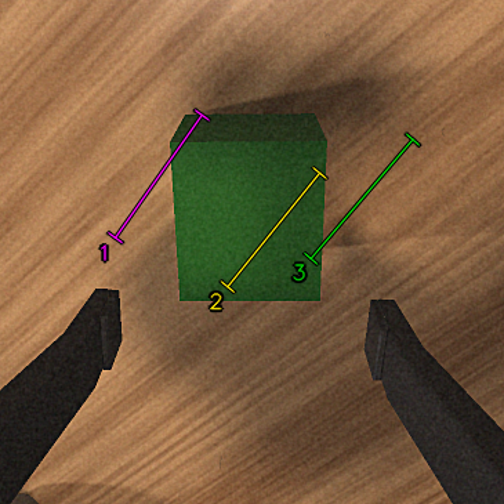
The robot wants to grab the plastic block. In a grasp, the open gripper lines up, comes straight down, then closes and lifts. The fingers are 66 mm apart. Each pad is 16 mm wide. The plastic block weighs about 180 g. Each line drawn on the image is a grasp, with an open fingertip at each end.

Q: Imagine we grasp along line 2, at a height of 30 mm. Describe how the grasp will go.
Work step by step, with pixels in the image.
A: Open fingertips: (227, 286) and (319, 173)
Way in: a finger hits the plastic block at (325, 187).
Answer: A finger hits the plastic block on the way in.
